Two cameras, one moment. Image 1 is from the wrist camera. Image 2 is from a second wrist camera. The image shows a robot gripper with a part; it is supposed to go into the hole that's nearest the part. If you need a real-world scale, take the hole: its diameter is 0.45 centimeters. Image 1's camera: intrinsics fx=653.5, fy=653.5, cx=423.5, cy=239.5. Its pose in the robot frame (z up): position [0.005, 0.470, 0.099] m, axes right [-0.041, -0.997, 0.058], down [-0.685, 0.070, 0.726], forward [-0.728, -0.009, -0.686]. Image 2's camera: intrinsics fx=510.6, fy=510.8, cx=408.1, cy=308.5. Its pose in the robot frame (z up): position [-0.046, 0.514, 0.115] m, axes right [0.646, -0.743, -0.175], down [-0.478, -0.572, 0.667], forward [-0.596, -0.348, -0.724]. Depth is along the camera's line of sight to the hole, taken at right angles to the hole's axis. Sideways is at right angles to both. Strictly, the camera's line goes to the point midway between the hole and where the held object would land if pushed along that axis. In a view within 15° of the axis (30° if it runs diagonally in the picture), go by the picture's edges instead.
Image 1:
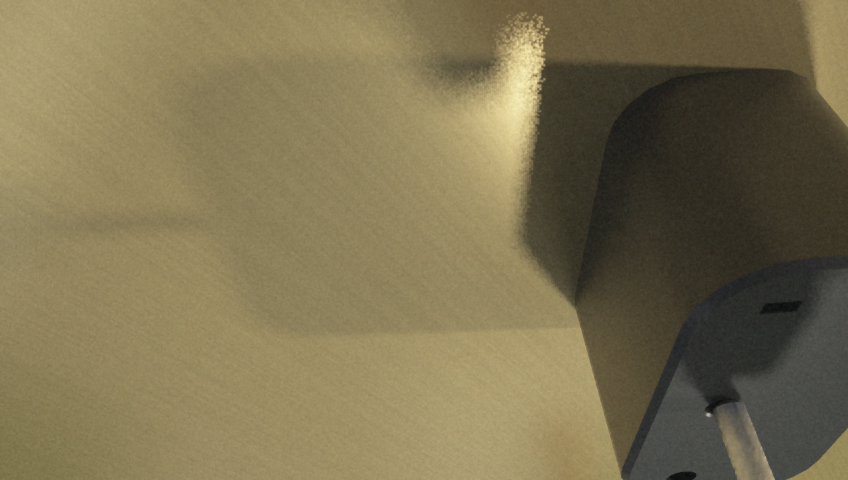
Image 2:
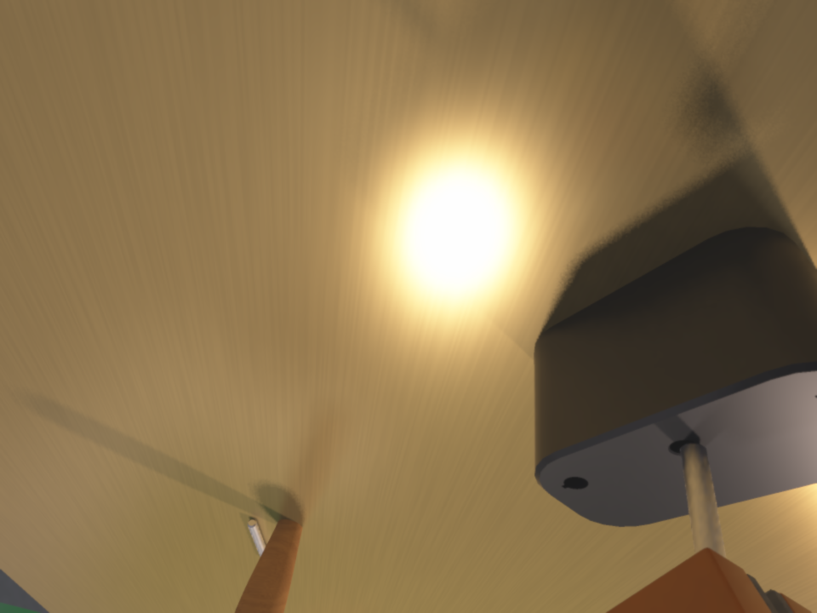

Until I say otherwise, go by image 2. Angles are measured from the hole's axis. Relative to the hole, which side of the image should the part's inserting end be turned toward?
Left
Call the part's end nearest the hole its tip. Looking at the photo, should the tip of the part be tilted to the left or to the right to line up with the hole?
To the left.
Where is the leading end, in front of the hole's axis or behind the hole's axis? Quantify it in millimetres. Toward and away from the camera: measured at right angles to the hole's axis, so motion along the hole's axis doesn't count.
In front, 1 mm
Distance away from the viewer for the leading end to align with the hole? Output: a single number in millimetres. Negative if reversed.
1
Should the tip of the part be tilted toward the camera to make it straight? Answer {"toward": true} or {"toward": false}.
{"toward": false}
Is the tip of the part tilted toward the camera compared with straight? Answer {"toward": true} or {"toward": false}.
{"toward": true}
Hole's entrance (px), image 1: [721, 408]
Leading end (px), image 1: [726, 404]
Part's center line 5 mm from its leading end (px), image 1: [740, 438]
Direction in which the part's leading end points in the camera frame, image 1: [-0.08, -0.78, 0.61]
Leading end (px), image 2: [692, 446]
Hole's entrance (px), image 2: [683, 448]
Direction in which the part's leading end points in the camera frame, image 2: [0.22, -0.72, 0.66]
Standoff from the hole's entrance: 0 mm
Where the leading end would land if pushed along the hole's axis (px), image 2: [692, 445]
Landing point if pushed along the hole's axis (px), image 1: [726, 402]
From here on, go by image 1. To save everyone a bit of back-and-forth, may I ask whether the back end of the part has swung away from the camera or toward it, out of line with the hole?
Away
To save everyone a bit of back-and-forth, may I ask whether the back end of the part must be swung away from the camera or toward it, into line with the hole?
Toward
